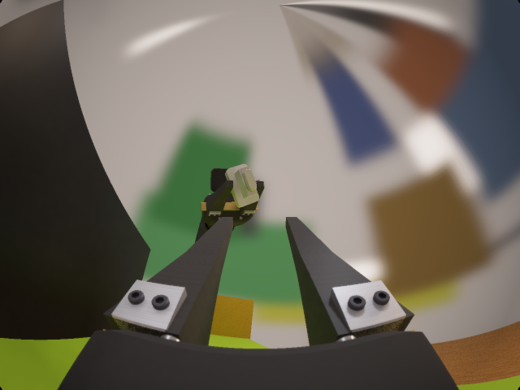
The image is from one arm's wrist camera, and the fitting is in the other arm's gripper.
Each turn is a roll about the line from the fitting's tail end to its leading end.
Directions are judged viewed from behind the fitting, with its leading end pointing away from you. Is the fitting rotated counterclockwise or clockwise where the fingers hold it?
clockwise

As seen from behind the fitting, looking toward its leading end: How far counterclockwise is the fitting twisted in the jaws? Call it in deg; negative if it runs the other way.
-19
